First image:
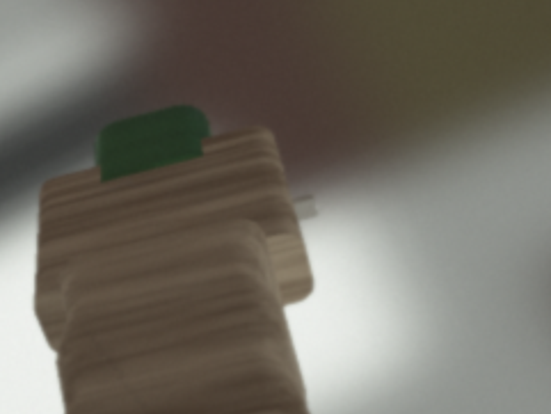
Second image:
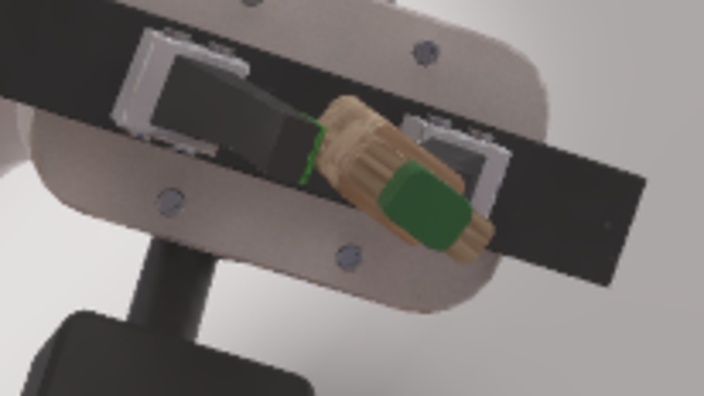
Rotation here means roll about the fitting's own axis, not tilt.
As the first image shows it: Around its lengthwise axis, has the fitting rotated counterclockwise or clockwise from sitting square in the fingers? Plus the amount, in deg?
18° counterclockwise

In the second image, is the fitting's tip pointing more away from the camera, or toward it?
toward
